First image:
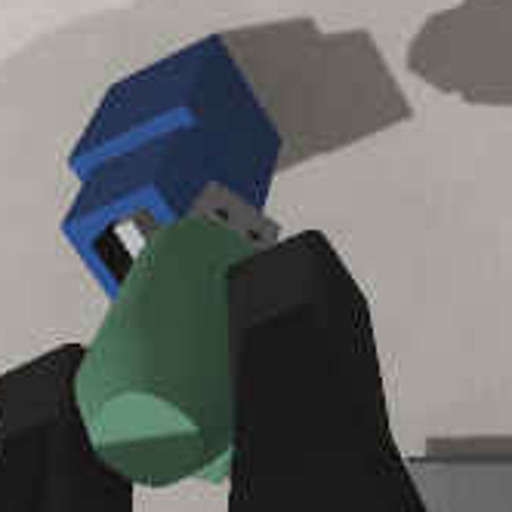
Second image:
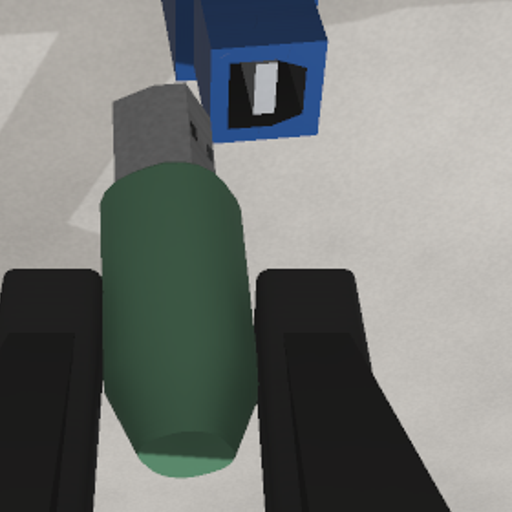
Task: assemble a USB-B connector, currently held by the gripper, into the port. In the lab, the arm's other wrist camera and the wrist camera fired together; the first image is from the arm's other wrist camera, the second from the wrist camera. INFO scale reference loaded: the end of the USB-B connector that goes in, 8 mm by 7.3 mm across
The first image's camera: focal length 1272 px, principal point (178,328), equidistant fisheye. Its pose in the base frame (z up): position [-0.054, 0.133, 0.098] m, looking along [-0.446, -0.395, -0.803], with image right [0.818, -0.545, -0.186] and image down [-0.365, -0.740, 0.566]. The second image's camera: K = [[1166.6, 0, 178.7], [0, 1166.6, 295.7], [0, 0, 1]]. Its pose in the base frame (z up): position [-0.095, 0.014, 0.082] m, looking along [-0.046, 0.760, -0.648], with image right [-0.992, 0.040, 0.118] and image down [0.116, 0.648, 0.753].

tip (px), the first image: (226,229)
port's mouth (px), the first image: (137,253)
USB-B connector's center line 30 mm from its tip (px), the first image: (166,386)
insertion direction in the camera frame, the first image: [0.19, -0.57, 0.80]
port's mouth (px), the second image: (266,94)
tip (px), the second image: (164,112)
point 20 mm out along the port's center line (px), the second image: (304,237)
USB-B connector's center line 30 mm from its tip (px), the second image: (181,373)
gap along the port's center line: 2 mm
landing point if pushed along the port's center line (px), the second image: (162,98)
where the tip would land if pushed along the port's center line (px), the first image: (229,218)
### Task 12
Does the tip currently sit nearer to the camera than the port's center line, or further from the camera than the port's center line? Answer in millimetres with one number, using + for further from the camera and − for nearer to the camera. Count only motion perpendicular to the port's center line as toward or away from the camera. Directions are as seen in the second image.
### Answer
-2
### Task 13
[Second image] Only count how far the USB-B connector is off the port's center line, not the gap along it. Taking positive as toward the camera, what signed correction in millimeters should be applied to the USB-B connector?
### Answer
-2 mm
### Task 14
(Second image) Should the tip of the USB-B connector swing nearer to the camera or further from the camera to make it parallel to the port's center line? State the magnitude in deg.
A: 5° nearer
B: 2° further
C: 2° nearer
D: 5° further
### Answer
D
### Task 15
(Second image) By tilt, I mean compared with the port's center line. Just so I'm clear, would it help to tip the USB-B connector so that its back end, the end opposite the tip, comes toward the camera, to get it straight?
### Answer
Yes
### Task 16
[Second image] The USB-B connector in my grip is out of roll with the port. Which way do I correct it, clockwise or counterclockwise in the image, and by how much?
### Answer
Clockwise, by 27°.
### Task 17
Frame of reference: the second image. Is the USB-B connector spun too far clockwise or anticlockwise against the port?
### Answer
anticlockwise
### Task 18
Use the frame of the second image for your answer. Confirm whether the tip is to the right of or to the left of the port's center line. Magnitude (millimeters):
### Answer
left, 10 mm
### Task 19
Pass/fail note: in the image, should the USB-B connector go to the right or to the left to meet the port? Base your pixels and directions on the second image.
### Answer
To the right
